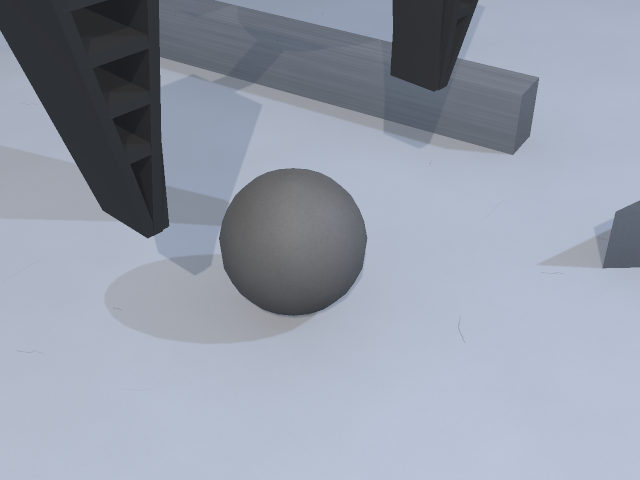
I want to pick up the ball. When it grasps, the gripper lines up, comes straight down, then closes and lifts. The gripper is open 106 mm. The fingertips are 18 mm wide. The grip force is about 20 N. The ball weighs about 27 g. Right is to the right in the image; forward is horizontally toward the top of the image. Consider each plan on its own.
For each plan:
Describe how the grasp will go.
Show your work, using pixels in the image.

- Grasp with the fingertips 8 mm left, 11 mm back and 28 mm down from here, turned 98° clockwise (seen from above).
Open fingertips: (170, 171) and (390, 337)
Their height above the table: 27 mm
Way in: clear.
The fingers overlap it by 17 mm from their tips.
Width at the pads: 42 mm
Once gripped, the pads press on it about 15° from head-on.
Weight: about 27 g
Center of mass: (293, 241), 11 mm horizontally from the middle of where it's gripped
The pads can hold that.
Answer: It's held firmly, and lifts cleanly.

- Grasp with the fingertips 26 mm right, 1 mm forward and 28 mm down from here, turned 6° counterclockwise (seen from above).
Open fingertips: (271, 309) and (470, 155)
Their height above the table: 27 mm
Way in: clear.
The fingers overlap it by 14 mm from their tips.
They only catch its edge, so the first finger pushes it aside.
Answer: A finger catches its edge, and pushes it aside.

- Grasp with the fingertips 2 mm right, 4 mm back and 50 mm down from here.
Open fingertips: (166, 374) and (406, 222)
Their height above the table: 5 mm
Way in: clear.
The fingers overlap it by 39 mm from their tips.
Width at the pads: 43 mm
Once gripped, the pads press on it head-on.
Weight: about 27 g
Center of mass: (293, 241), 3 mm horizontally from the middle of where it's gripped
The pads can hold that.
Answer: It's held firmly, and lifts cleanly.
